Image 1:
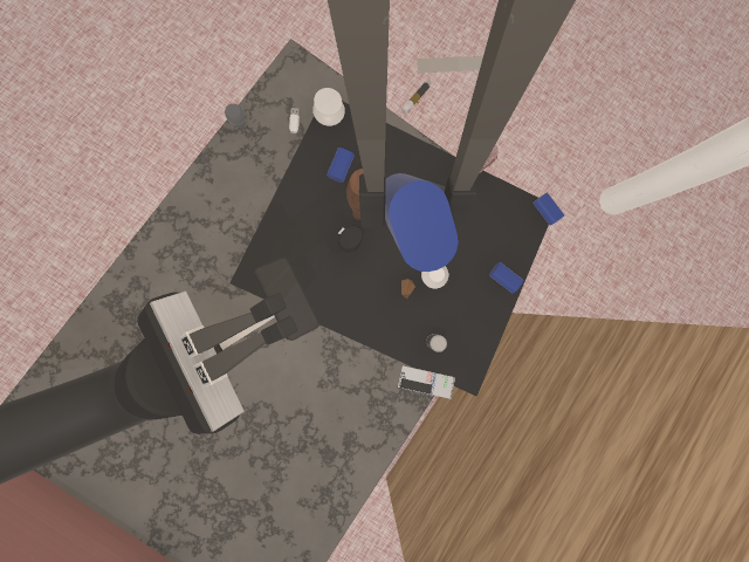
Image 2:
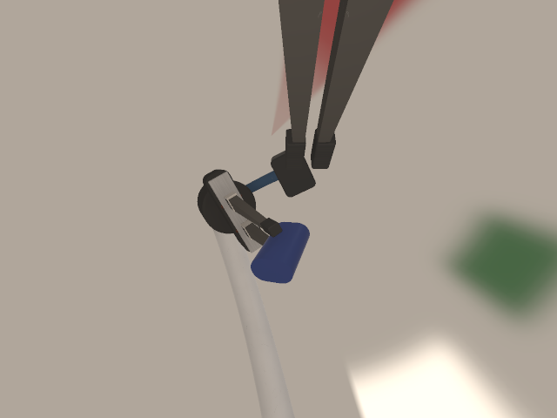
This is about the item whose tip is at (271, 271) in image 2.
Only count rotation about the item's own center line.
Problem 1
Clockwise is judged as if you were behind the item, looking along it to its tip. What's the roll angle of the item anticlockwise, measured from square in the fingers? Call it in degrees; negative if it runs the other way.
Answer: +19
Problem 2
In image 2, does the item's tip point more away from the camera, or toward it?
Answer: toward
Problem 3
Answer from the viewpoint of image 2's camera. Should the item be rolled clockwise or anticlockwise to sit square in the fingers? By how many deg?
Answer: anticlockwise, 19 degrees
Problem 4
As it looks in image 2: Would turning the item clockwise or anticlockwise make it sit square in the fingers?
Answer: anticlockwise
